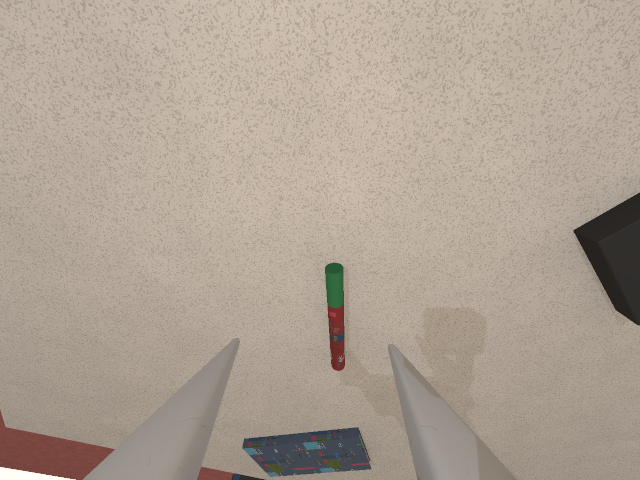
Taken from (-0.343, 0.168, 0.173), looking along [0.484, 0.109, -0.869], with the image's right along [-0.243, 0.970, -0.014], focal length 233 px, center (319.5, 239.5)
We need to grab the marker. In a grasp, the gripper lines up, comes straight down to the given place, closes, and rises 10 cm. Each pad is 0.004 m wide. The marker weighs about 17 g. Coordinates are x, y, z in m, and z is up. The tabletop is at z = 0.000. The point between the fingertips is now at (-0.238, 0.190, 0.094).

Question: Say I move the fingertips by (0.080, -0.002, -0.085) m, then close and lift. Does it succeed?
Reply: No
